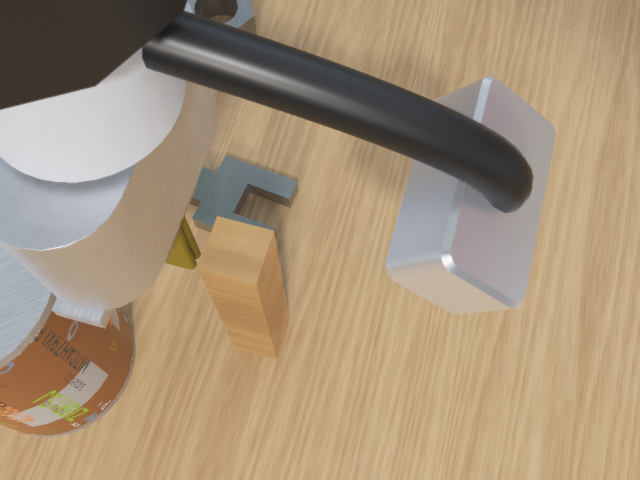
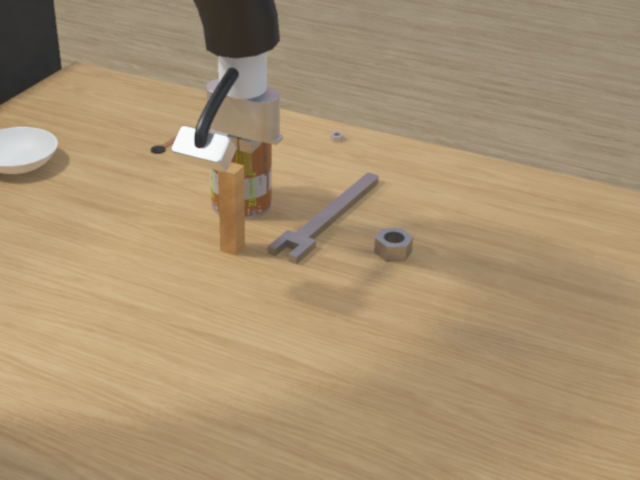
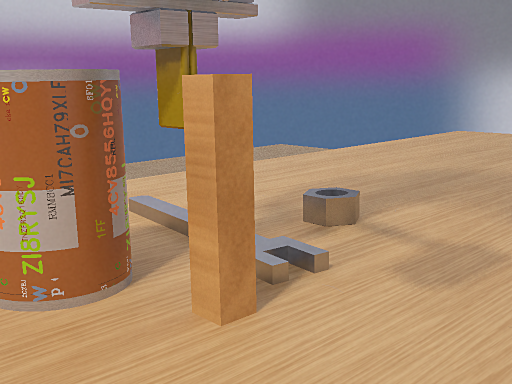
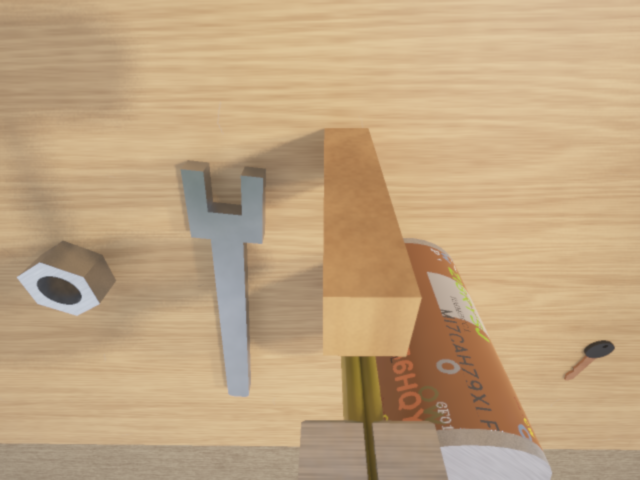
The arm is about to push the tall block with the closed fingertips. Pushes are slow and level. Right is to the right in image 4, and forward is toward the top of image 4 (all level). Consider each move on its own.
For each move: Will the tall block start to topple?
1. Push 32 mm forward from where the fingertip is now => Yes
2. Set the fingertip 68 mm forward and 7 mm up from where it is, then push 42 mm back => Yes
